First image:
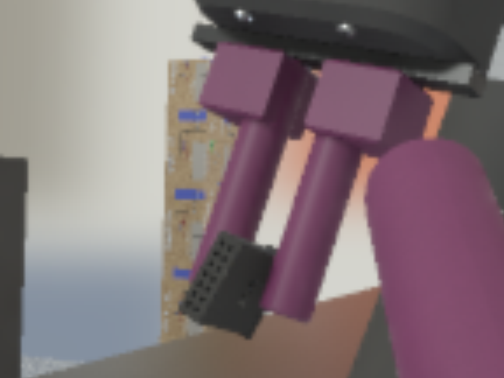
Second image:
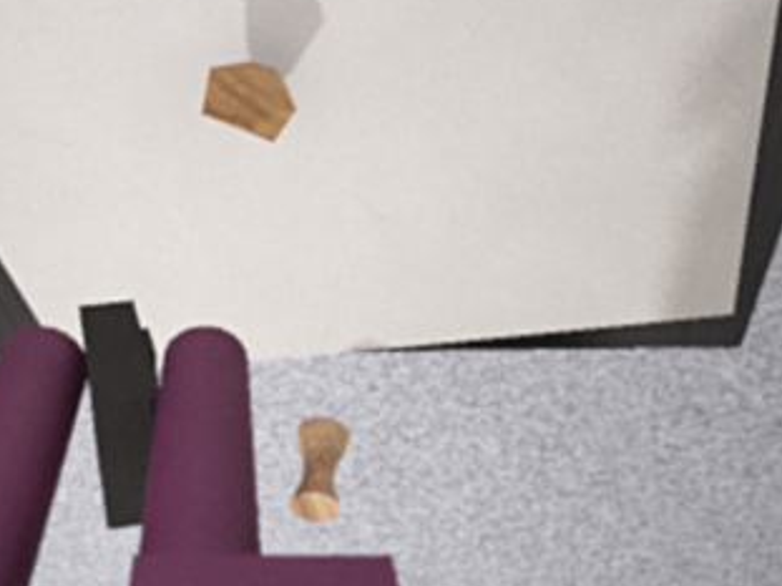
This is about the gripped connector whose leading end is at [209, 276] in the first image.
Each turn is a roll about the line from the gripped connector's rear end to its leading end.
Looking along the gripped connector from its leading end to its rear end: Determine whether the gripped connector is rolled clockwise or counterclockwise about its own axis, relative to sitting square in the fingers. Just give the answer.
Clockwise
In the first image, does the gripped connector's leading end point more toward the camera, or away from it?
Toward
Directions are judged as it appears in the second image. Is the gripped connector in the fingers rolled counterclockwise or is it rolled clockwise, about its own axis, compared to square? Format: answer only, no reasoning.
Counterclockwise
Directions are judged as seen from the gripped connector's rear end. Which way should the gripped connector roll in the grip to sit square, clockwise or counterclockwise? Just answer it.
Clockwise
